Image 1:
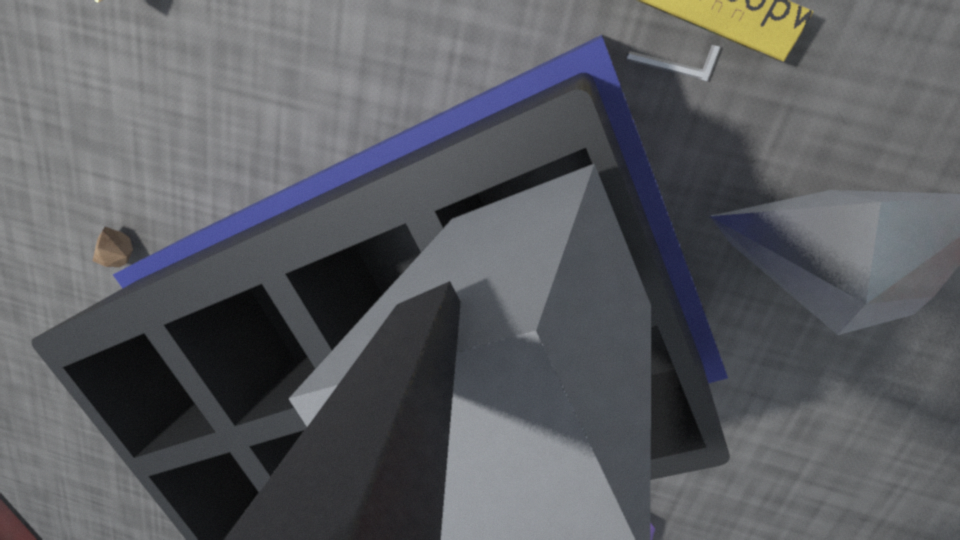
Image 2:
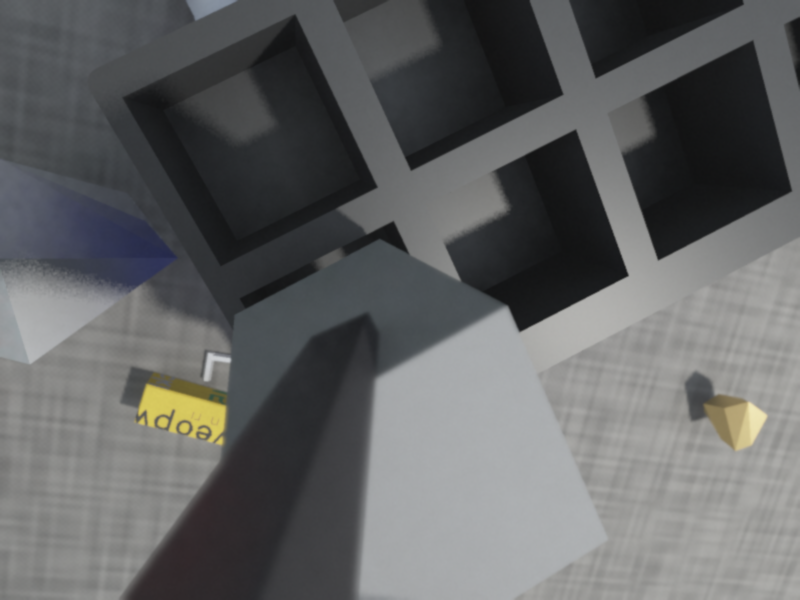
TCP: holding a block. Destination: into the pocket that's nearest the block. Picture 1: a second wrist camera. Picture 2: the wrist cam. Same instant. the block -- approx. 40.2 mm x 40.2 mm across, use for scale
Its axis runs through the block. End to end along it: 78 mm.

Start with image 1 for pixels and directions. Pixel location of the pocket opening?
x=539, y=253

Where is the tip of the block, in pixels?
x=549, y=261

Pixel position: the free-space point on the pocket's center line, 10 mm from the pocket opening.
x=535, y=267

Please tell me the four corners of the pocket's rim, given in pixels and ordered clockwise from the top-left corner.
x=434, y=211, x=585, y=147, x=646, y=296, x=500, y=342

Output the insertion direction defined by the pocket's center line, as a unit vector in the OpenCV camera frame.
[0.19, -0.40, 0.90]

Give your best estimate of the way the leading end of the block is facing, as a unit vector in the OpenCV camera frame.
[0.26, -0.42, 0.87]

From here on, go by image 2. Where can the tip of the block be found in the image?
x=344, y=344

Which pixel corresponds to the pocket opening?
x=355, y=332

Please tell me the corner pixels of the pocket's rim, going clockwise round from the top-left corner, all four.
x=239, y=298, x=393, y=220, x=461, y=362, x=319, y=436

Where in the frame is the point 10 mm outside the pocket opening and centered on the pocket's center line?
x=359, y=343

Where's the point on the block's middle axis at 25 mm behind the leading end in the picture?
x=362, y=375

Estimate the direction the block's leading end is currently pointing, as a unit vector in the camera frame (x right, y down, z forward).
[-0.24, -0.21, 0.95]

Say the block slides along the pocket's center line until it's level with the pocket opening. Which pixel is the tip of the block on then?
x=342, y=335

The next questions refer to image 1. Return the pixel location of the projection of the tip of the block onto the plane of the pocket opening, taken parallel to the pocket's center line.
x=552, y=251

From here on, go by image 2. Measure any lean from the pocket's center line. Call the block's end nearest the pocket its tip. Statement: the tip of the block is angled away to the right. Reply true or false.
false

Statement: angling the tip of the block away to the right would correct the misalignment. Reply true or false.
true

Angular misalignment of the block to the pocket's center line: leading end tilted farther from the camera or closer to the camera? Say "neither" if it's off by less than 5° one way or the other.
neither

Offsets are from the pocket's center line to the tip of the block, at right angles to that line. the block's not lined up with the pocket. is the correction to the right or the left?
to the right
